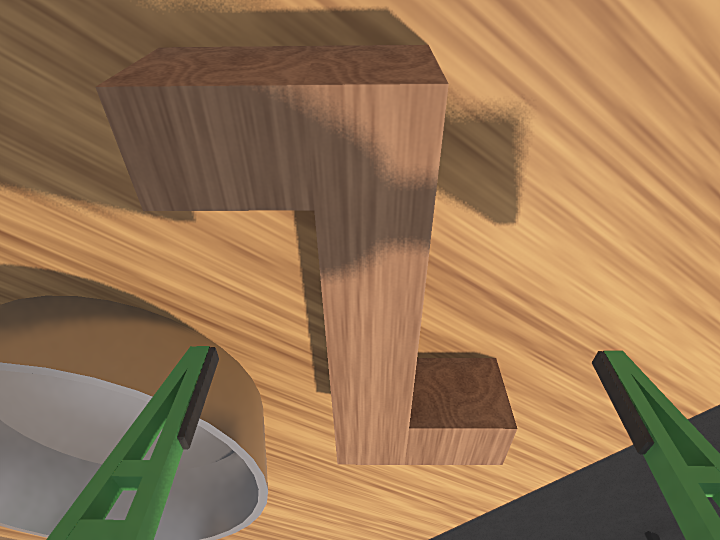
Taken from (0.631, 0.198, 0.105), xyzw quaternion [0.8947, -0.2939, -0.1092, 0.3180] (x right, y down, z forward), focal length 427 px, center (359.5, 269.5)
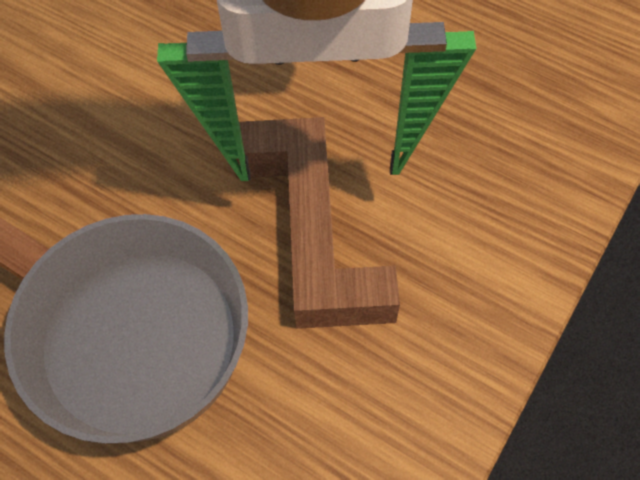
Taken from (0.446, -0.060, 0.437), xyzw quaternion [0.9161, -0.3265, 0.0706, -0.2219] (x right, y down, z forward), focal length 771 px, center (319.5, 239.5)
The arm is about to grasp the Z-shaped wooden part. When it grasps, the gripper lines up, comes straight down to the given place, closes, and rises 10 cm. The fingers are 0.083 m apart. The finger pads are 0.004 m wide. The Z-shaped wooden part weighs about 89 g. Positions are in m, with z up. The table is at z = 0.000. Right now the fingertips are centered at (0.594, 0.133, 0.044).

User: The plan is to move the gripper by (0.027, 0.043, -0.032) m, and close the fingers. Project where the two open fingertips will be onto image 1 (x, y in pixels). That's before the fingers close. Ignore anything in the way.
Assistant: (187, 67) and (596, 71)

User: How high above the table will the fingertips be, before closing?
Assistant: 0.012 m

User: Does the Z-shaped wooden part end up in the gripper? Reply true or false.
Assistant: false

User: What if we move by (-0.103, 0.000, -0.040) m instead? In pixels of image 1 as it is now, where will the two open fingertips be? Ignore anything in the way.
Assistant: (65, 373) and (280, 375)

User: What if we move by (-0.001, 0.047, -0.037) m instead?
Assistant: (103, 121) and (460, 124)

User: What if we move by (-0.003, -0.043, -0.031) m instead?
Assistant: (337, 350) and (588, 352)

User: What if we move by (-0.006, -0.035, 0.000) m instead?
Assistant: (304, 430) and (614, 433)

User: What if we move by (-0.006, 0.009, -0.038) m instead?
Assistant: (215, 238) and (506, 241)

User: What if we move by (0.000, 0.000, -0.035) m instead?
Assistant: (250, 255) and (542, 258)

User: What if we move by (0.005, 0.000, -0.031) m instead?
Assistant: (259, 257) and (564, 260)
